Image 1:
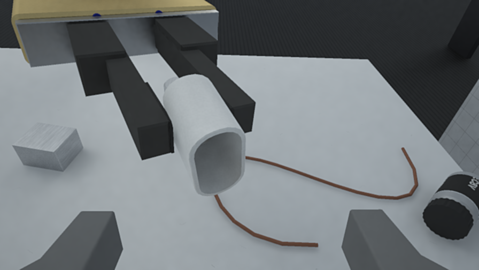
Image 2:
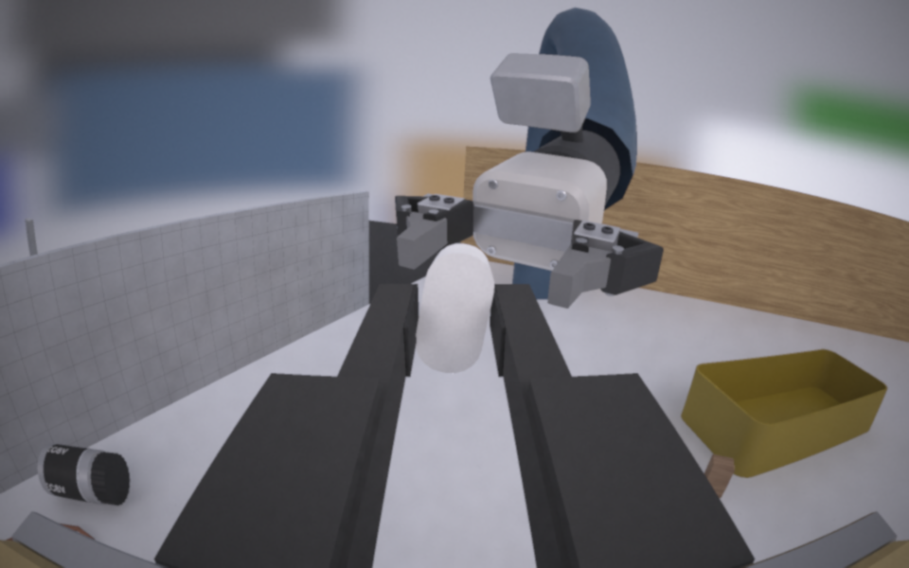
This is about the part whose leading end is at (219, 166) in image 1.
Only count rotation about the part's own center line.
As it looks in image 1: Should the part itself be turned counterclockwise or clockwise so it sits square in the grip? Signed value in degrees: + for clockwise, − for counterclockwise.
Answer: 10
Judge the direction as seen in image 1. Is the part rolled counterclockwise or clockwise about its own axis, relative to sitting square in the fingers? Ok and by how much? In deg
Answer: Counterclockwise, 10 degrees
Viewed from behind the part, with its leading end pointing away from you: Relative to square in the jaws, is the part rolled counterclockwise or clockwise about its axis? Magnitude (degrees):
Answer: Clockwise, 10 degrees
